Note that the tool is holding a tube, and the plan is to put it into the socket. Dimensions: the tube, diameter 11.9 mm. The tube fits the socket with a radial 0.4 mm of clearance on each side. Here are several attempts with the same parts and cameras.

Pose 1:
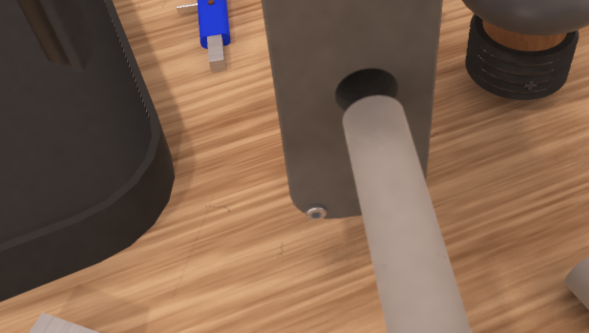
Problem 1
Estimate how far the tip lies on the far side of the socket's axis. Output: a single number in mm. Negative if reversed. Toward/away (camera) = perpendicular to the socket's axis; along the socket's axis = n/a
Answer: 0.0
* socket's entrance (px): [366, 92]
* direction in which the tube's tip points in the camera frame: [-0.12, -0.70, 0.70]

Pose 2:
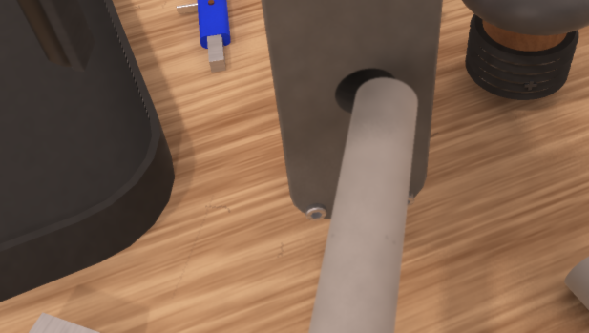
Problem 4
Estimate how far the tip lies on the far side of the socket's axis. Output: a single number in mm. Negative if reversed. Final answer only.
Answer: -1.8
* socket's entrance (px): [366, 92]
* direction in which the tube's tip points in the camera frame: [0.18, -0.69, 0.70]
